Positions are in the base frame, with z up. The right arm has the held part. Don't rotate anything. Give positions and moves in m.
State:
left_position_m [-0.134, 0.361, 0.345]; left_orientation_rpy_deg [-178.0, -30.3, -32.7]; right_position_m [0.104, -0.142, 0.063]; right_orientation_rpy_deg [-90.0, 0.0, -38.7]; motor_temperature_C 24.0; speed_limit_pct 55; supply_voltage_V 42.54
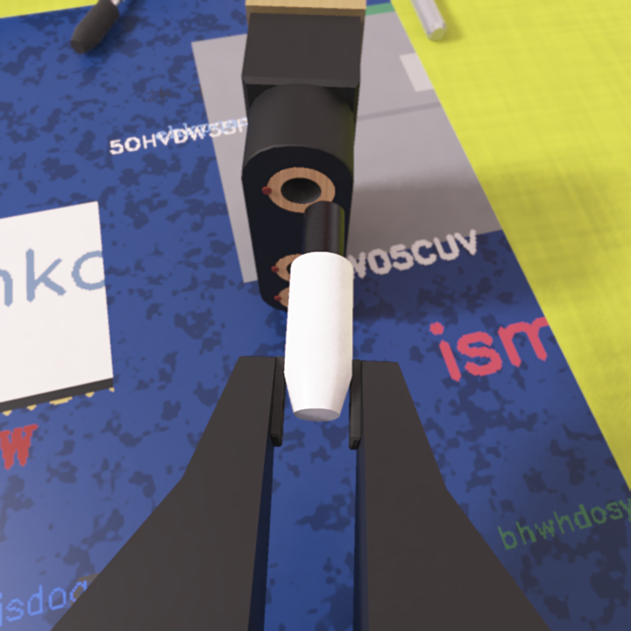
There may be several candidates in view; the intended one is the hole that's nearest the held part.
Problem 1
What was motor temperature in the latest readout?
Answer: 24.0 C

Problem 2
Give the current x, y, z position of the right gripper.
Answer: [0.104, -0.142, 0.063]
